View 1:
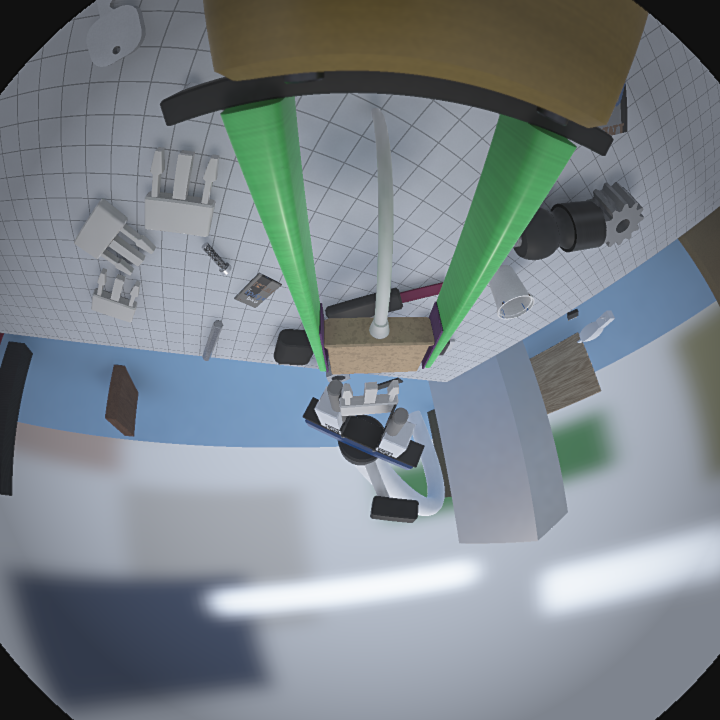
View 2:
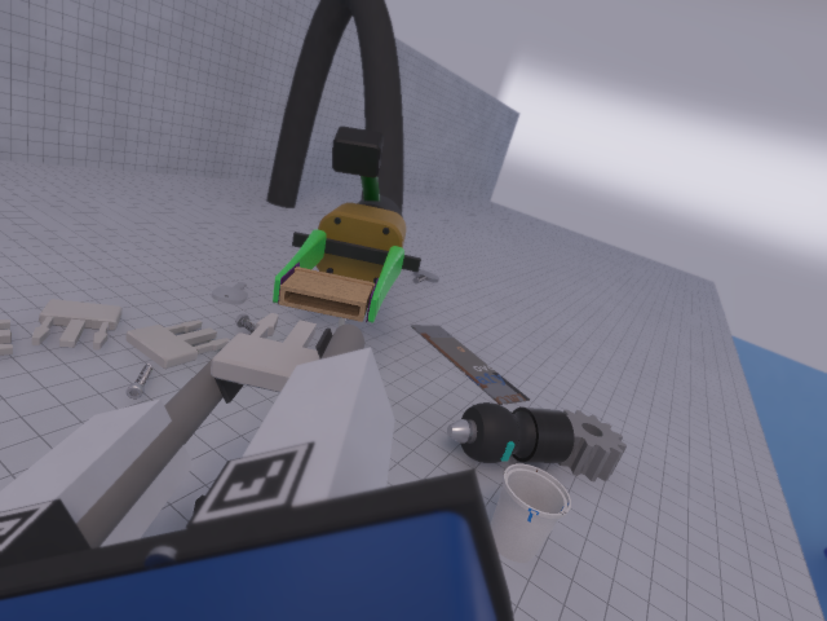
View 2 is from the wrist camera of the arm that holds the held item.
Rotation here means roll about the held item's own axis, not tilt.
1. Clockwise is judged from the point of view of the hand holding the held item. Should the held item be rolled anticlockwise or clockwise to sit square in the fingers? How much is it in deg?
29.1° anticlockwise

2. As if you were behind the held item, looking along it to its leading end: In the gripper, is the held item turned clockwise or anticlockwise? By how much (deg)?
29.1° clockwise

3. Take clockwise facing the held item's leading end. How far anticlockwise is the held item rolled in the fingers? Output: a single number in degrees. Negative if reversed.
29.1
